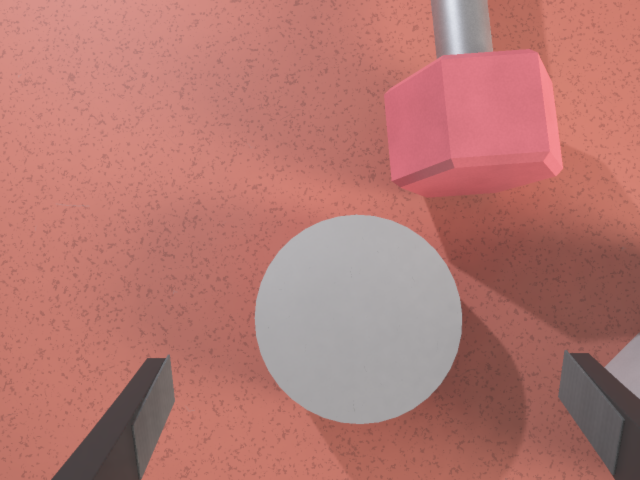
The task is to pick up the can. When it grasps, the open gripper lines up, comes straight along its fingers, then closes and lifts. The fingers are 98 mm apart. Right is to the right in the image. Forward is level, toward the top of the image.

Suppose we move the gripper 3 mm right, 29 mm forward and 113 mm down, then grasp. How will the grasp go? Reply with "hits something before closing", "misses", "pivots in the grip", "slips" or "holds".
holds
